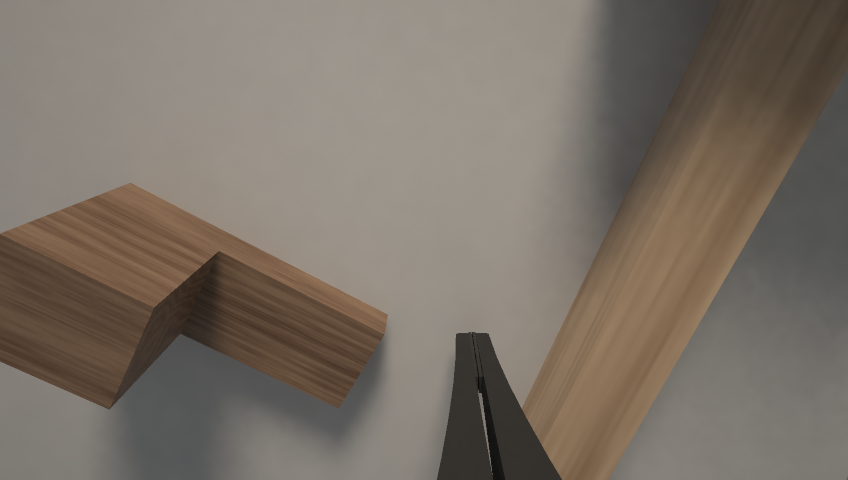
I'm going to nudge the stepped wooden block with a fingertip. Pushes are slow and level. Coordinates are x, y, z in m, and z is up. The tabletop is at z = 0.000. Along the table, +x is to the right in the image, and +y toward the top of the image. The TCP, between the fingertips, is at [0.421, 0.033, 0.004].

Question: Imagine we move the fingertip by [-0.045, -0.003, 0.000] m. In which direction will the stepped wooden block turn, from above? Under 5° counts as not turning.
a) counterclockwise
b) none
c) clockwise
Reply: c
